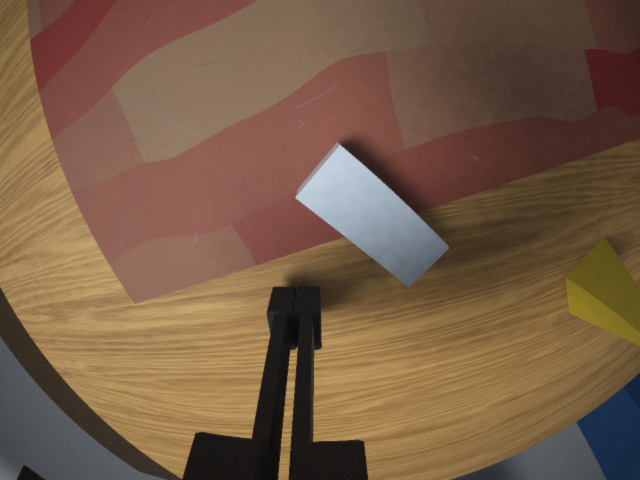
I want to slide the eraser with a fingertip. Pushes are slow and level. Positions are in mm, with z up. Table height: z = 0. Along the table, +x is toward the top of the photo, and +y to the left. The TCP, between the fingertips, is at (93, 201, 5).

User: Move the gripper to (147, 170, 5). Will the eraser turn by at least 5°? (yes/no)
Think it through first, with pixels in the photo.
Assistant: The push goes from (297, 305) to (390, 165).
In the photo, it goes mostly up.
The center of mass is at (376, 218).
The push's line passes left of the center of mass.
Pushing up, left of the center of mass, turns it clockwise.
Answer: yes
